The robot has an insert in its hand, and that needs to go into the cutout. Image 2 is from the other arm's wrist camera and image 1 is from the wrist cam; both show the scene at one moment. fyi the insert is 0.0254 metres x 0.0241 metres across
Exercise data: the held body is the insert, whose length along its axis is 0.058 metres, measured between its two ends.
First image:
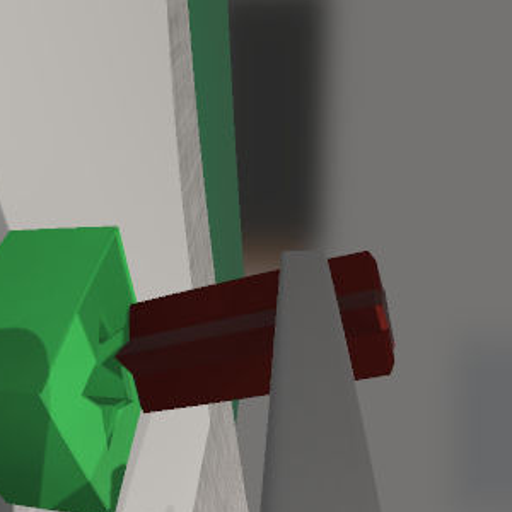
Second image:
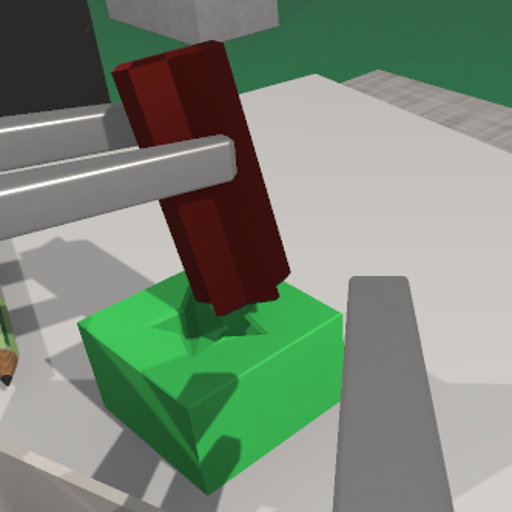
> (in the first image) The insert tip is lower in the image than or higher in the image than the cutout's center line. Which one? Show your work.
Tip at x=141, y=359, cutout at x=112, y=375
Gap along the axis ≈ 3.8 mm
Pushed straight in, it lands at x=126, y=359
Its miss has a component of 16.6 px toward the top of the picture
Scale that way ≈ 4.35 px/mm
Offset = 16.6 / 4.35 = 3.8 mm
Final answer: higher
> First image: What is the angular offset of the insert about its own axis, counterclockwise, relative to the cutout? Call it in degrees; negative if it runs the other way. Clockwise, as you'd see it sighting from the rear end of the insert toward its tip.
-15
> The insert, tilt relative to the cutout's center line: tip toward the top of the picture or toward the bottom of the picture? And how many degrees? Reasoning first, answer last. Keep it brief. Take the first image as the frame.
Tip at x=141, y=359
50 mm back along its center line: x=350, y=319
If it were straight, that would be at x=354, y=367
The difference has a component of 44.0 px toward the top of the picture
At about 4.59 px/mm, that's 44.0 / 4.59 = 9.6 mm
Its rear end leans asin(9.6 / 50) = 11° that way, so its tip points toward the bottom of the picture
Final answer: 11° down
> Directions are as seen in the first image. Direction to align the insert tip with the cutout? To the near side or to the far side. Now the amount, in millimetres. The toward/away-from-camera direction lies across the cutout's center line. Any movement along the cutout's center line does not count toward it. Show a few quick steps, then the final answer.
The first image: tip at x=141, y=359, cutout at x=112, y=375
The second image: tip at x=246, y=296, cutout at x=210, y=317
Let g be the gap along the axis, d the offset away from the first image's camera, and s the offset downward in the first image
s ≈ -3.8 mm
In the first image it looks 6.8 mm out along the axis: 0.93 g + 0.36 d + 0.01 s = 6.8
In the second image it looks 9.7 mm across the axis (right is positive): 0.95 d - 0.3 s = 9.7
Solving: g = 3.9 mm, d = 9.0 mm
Final answer: 9.0 mm to the near side
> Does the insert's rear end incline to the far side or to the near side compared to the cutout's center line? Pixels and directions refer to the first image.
near side
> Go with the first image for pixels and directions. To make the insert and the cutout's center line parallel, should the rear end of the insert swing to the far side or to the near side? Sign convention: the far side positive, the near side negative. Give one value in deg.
13
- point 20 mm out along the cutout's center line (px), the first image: x=199, y=379
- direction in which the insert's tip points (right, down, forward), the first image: [-0.95, 0.18, 0.24]
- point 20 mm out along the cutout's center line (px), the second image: x=198, y=247
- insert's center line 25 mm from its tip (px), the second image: x=214, y=200
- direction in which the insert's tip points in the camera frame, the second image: [0.22, 0.86, 0.47]
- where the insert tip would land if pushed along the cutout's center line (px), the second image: x=248, y=308
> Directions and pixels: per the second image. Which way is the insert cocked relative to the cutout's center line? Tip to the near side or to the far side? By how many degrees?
14° to the near side
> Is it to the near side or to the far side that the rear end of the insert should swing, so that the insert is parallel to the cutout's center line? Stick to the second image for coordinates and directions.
near side
